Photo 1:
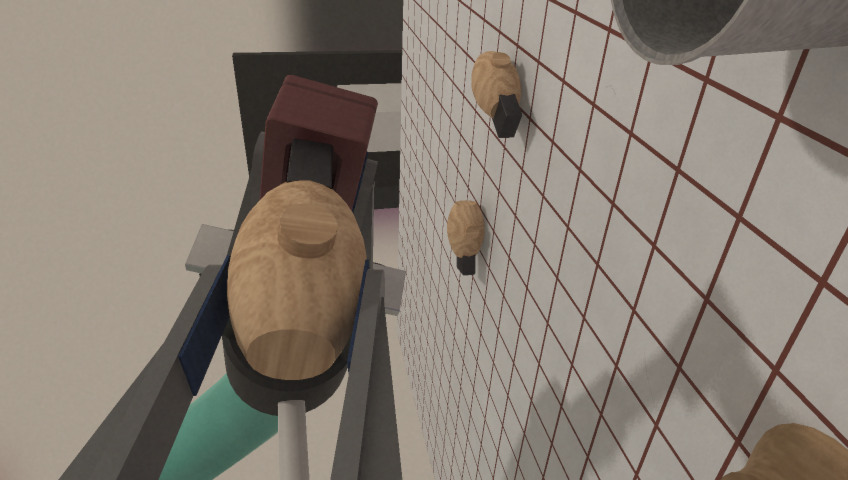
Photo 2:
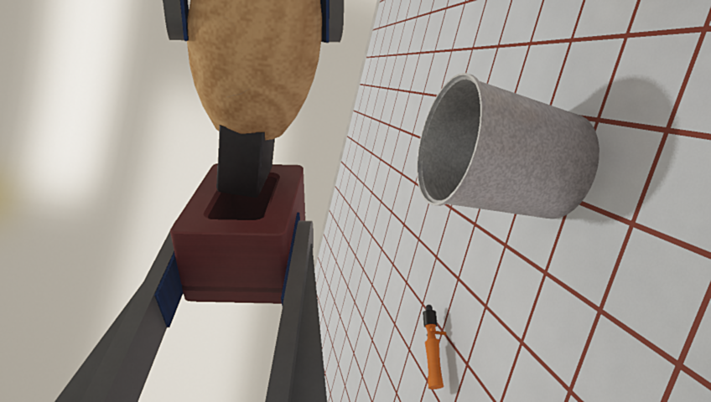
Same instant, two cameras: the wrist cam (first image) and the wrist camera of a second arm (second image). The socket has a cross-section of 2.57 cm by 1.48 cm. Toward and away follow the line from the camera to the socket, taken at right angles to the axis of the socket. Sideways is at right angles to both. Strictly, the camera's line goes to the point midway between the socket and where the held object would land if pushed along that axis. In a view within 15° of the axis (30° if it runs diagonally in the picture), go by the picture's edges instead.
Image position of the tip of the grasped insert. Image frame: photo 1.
(308, 170)
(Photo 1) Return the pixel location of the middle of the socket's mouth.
(309, 180)
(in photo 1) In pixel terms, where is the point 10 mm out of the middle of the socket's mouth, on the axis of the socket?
(302, 203)
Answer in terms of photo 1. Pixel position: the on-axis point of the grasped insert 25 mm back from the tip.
(303, 229)
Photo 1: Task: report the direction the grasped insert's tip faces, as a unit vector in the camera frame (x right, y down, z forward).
[-0.09, -0.71, 0.70]
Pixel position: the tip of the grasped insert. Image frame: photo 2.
(246, 179)
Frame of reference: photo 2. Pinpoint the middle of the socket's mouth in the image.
(244, 193)
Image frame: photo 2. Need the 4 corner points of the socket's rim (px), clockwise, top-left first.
(229, 172), (277, 173), (261, 218), (204, 217)
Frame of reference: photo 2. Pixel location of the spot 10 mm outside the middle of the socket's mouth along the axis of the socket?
(240, 161)
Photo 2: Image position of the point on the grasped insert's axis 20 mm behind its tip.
(251, 113)
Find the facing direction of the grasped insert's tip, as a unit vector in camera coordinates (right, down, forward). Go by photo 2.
[-0.17, 0.89, 0.42]
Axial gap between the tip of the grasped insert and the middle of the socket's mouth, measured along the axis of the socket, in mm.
1.6 mm
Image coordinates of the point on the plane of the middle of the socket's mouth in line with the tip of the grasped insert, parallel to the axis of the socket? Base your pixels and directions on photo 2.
(246, 184)
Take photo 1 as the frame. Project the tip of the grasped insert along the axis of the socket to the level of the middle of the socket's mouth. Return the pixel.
(309, 166)
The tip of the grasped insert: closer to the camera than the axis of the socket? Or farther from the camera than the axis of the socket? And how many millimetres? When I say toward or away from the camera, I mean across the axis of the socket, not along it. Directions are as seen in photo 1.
5.7 mm closer
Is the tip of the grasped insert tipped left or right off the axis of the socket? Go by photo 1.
Left
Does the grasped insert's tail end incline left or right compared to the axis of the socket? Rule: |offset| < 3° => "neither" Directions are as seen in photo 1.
Right
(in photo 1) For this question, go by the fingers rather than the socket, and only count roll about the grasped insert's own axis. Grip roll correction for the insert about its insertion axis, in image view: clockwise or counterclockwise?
counterclockwise
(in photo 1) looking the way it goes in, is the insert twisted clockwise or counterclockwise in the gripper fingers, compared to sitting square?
clockwise
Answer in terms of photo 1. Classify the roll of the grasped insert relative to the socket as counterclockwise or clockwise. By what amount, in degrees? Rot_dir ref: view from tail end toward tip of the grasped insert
0°
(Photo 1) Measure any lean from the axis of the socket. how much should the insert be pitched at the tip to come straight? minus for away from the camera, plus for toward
+5°
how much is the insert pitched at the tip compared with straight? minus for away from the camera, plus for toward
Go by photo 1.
-5°
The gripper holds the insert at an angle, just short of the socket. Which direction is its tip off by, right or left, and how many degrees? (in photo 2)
Left, 9 degrees
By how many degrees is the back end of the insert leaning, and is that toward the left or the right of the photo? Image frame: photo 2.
9°, toward the right.
